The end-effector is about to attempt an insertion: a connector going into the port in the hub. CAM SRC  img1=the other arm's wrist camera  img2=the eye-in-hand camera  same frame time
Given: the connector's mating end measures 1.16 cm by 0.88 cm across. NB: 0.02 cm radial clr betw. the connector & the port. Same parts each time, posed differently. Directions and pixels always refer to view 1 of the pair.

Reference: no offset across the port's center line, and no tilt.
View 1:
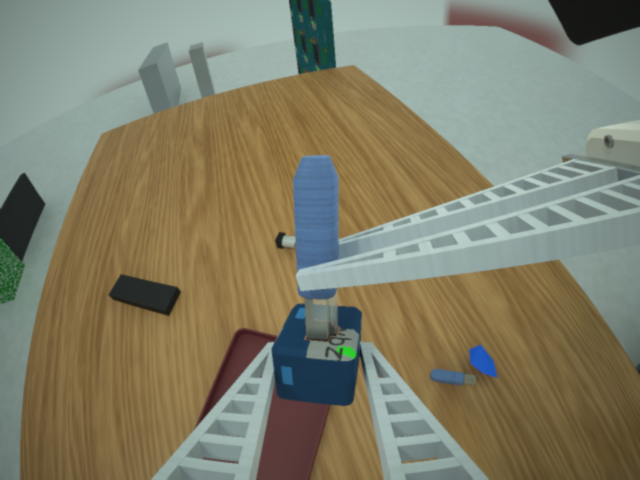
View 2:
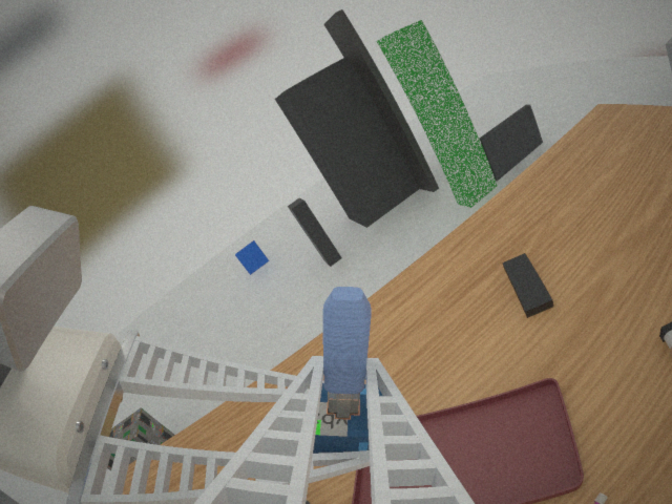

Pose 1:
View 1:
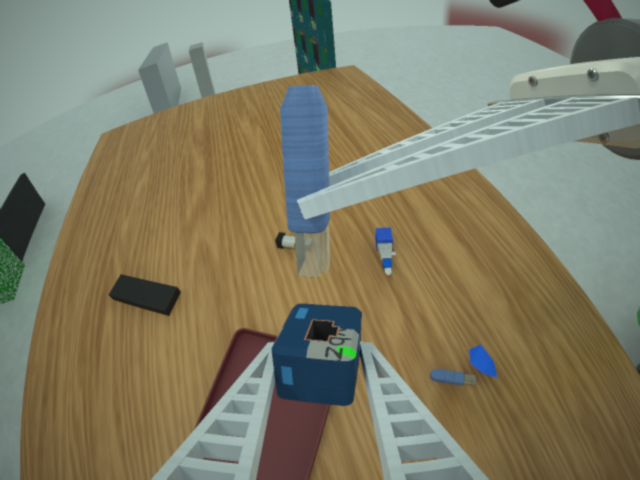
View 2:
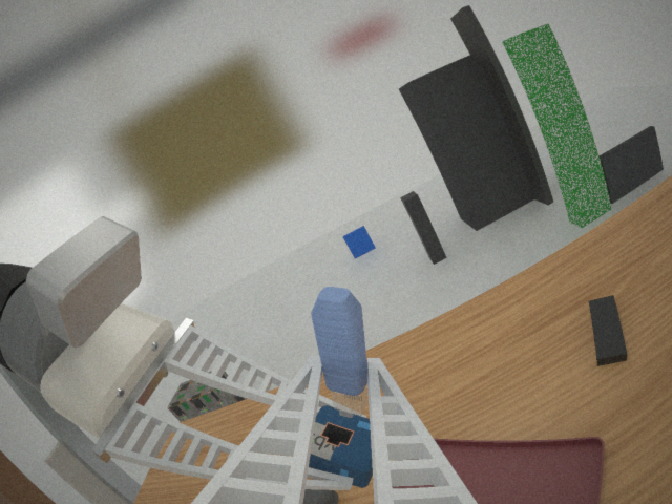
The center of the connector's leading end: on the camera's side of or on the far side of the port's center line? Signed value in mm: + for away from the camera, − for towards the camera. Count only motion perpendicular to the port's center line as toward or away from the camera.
5.0
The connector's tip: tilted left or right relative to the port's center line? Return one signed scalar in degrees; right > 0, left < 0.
1

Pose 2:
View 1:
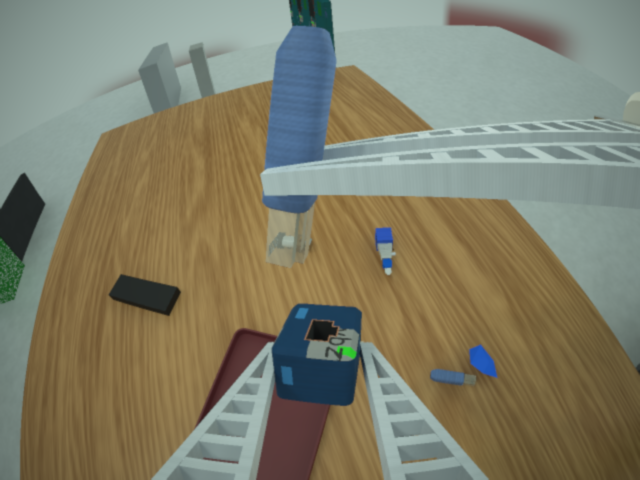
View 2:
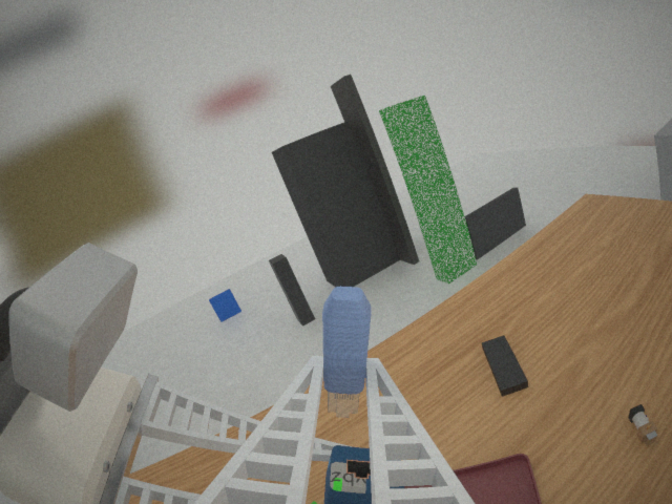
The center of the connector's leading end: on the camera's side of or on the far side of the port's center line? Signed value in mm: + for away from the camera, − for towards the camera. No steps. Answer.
-11.5
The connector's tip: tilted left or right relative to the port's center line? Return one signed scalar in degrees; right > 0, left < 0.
-8

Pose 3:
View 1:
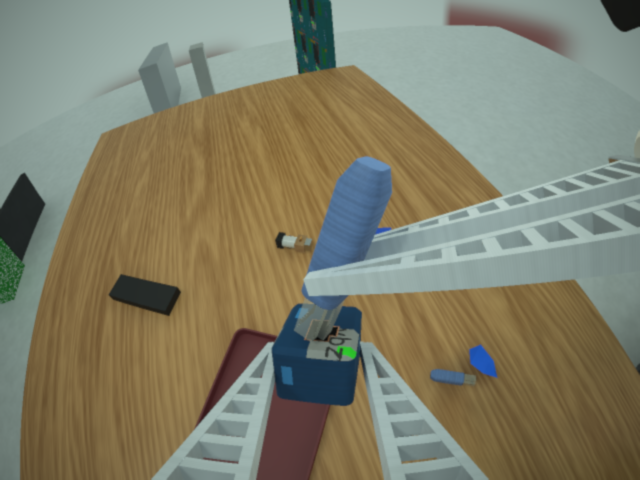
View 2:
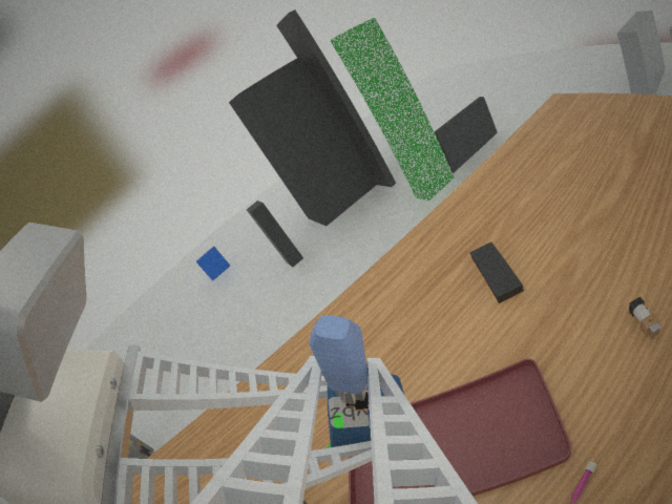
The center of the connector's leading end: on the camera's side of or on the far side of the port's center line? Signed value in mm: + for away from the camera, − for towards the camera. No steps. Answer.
-3.1
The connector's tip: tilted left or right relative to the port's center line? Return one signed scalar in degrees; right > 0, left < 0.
-16
